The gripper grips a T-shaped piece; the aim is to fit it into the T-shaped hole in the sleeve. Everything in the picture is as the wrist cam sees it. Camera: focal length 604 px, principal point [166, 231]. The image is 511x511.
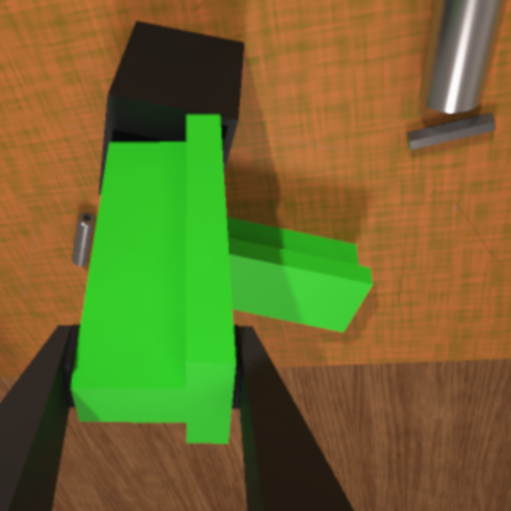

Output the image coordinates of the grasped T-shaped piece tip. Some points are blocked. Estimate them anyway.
[164, 160]
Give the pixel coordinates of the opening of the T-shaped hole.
[163, 160]
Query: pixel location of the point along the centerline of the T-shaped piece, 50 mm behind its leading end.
[159, 270]
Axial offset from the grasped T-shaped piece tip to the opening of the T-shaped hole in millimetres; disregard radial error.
6.1 mm
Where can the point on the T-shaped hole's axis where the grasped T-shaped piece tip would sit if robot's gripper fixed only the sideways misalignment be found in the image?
[161, 170]
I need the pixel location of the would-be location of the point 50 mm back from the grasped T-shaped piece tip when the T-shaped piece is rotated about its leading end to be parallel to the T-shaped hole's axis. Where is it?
[141, 266]
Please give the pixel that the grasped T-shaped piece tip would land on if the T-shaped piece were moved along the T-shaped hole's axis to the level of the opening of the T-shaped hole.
[166, 150]
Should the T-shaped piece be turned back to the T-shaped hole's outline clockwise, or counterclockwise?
clockwise
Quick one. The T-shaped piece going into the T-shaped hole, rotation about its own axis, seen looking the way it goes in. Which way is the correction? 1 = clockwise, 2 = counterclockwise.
1
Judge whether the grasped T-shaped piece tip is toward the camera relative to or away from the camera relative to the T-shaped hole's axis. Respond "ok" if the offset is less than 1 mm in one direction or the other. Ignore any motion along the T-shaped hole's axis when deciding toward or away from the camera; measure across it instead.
toward
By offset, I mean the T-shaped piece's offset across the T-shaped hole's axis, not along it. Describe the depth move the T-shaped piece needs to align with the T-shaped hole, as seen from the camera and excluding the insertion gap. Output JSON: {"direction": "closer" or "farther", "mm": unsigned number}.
{"direction": "farther", "mm": 4.5}
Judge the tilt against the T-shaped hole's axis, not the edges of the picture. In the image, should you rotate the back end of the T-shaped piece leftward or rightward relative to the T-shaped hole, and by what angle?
Leftward, 6°
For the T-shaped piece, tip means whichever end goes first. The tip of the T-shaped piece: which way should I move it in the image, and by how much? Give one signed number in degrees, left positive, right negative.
-6°
